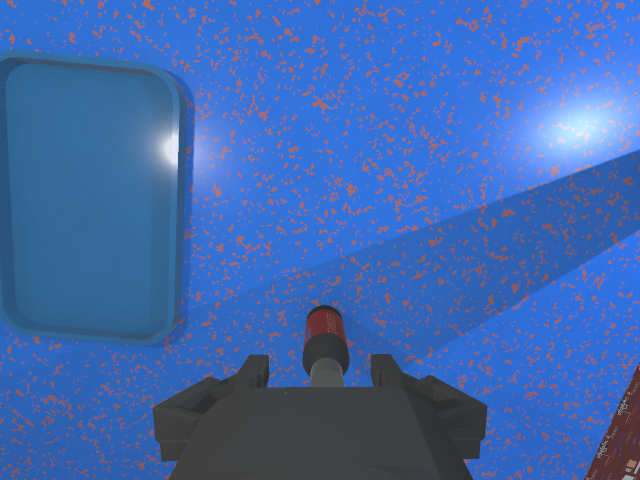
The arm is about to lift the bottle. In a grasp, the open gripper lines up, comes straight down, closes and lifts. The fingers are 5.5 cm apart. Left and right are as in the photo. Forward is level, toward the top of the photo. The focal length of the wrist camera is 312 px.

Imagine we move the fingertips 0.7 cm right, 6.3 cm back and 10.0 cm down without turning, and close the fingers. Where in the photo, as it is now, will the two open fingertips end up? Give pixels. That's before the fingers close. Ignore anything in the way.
[296, 370] and [358, 370]

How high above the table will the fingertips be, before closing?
10.8 cm

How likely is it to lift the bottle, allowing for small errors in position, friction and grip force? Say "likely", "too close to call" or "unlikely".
likely

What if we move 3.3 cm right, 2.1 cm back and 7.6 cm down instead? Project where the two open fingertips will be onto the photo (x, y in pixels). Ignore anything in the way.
[327, 337] and [396, 337]

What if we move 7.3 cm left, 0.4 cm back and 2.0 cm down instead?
[154, 353] and [245, 352]

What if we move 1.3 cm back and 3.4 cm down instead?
[277, 355] and [361, 354]

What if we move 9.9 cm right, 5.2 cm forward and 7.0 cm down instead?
[416, 248] and [490, 248]

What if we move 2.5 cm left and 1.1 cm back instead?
[223, 384] and [324, 384]

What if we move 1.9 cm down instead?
[274, 347] and [365, 347]

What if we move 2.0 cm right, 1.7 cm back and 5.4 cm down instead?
[309, 345] and [385, 345]

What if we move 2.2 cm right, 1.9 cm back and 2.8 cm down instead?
[311, 369] and [396, 369]
